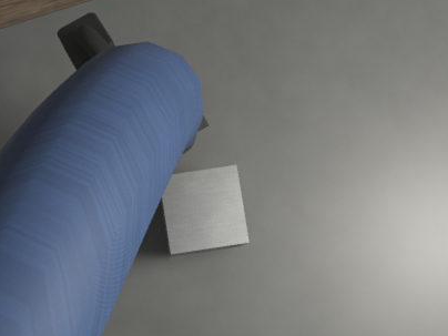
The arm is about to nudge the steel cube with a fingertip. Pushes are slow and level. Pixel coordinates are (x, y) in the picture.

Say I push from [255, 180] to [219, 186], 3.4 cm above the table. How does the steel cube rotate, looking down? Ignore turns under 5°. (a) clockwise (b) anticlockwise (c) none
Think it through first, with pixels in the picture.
In the picture, it goes mostly left.
The center of mass is at [201, 213].
The push's line passes above the center of mass.
Pushing left, above the center of mass, turns it counterclockwise.
Answer: b
